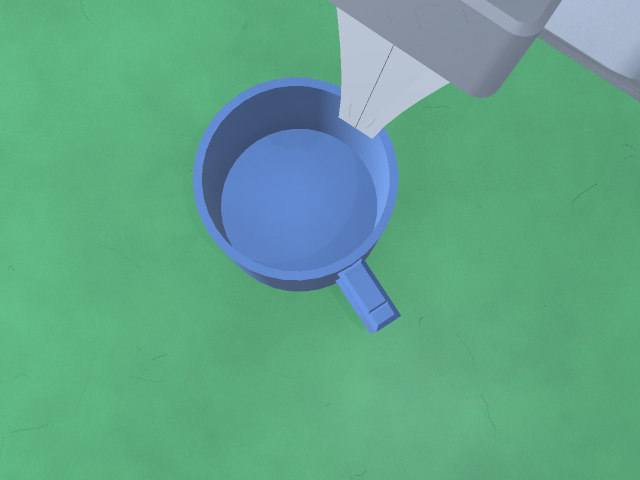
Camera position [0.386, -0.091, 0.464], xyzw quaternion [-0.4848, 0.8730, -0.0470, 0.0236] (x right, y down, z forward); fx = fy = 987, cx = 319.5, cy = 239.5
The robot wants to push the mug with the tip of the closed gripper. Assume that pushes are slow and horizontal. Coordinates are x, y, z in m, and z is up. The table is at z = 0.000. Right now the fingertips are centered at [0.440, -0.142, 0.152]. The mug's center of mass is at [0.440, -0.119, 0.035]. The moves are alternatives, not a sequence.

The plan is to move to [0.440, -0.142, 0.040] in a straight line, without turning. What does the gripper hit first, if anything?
The mug

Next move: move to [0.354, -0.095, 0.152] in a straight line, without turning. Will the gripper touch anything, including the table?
No.

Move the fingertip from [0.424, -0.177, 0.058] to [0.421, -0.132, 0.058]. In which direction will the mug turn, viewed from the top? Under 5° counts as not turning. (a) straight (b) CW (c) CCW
b

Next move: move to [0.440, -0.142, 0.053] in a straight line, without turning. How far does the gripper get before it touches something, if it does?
About 0.074 m

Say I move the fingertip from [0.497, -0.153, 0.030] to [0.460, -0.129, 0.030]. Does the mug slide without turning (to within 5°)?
Yes

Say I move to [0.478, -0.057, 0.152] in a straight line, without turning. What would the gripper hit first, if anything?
Nothing

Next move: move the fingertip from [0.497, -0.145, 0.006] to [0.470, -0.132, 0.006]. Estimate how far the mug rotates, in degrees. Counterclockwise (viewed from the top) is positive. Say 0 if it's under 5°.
0

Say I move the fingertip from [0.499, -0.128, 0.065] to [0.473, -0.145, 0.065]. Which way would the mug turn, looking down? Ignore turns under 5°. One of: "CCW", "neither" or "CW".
CW
